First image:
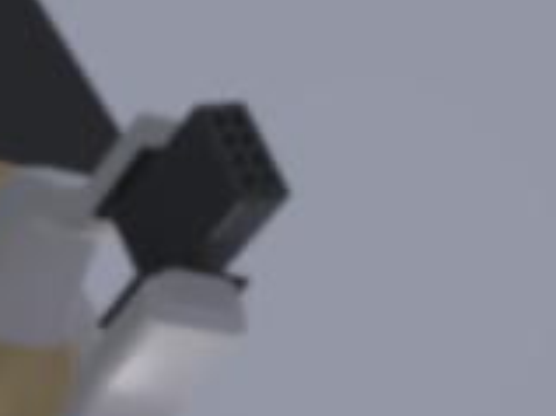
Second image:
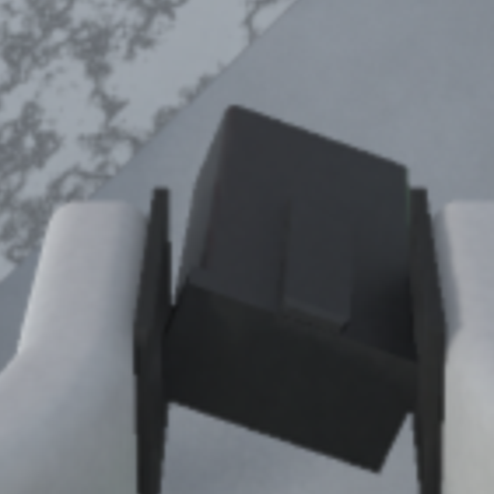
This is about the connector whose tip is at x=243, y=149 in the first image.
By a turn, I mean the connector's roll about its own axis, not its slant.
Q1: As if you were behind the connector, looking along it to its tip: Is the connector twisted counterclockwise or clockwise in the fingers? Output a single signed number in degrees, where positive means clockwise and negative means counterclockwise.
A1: 21
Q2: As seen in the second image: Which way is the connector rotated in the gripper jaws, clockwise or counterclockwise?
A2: clockwise
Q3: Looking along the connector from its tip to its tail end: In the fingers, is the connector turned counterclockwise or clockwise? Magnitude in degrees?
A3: 21 deg counterclockwise
